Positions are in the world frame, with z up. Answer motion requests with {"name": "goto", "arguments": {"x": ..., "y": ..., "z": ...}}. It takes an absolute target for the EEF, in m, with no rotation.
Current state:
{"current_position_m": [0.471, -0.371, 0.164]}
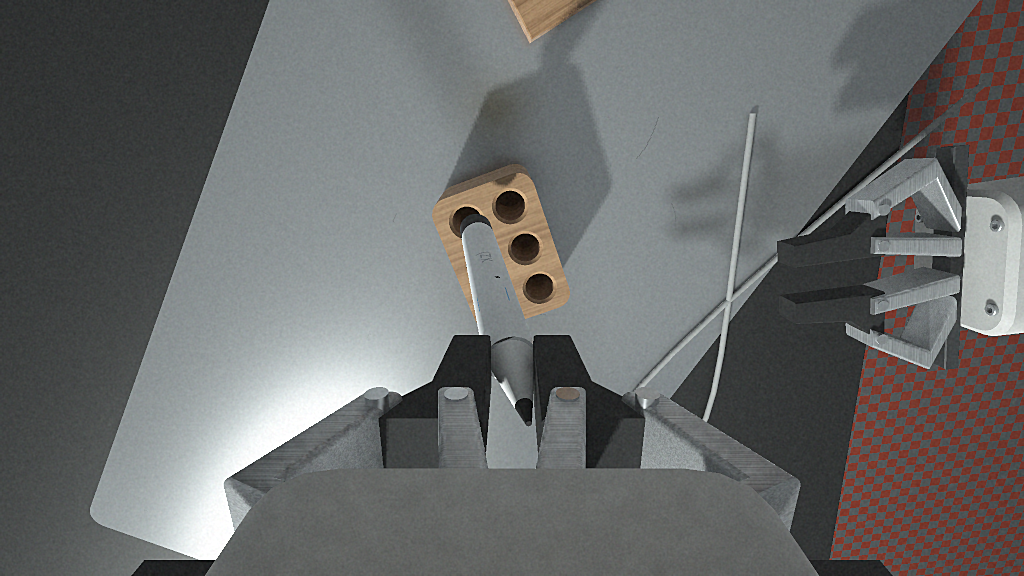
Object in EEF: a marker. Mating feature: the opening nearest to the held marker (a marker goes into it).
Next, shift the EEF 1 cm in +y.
{"name": "goto", "arguments": {"x": 0.471, "y": -0.361, "z": 0.164}}
